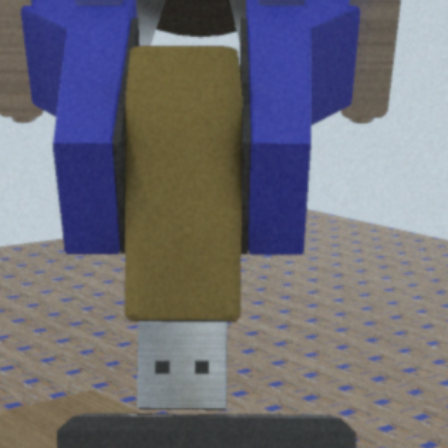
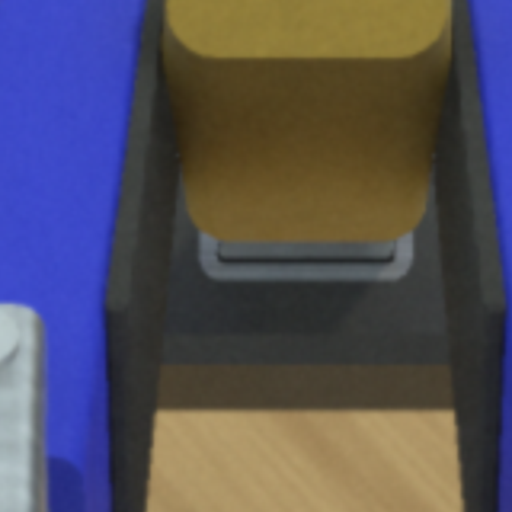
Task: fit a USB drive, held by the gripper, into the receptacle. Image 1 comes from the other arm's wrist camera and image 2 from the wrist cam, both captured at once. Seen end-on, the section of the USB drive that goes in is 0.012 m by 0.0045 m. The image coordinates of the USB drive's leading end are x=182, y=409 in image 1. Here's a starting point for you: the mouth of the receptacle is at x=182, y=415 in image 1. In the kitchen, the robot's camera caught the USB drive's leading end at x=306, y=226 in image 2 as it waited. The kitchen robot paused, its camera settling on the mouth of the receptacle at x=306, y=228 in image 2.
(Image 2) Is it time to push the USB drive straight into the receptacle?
Yes. It's lined up and straight, so push it straight in.

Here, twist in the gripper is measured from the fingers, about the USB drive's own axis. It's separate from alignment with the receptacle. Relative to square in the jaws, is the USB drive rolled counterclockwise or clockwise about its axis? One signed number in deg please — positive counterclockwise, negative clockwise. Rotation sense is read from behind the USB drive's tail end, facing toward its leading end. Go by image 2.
0

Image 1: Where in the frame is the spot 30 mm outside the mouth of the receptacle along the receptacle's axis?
x=183, y=194

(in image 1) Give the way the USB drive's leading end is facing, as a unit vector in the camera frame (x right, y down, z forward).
[-0.01, 1.00, 0.01]

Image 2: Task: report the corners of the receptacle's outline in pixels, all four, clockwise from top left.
x=218, y=193, x=394, y=193, x=395, y=264, x=216, y=264

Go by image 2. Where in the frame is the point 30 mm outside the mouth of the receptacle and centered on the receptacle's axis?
x=306, y=95

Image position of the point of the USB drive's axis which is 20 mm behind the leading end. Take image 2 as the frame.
x=306, y=141

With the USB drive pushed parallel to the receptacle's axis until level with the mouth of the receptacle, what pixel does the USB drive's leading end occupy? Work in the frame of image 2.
x=306, y=229

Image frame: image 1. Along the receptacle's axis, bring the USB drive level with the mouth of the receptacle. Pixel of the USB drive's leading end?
x=182, y=415
